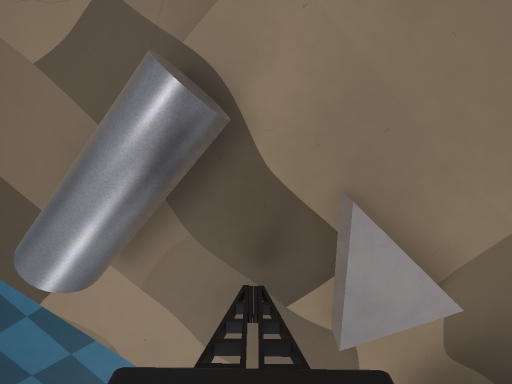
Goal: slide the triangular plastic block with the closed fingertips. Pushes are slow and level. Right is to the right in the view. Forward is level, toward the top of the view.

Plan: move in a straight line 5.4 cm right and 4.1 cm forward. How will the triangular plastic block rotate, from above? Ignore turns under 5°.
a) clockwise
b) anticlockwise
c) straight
a
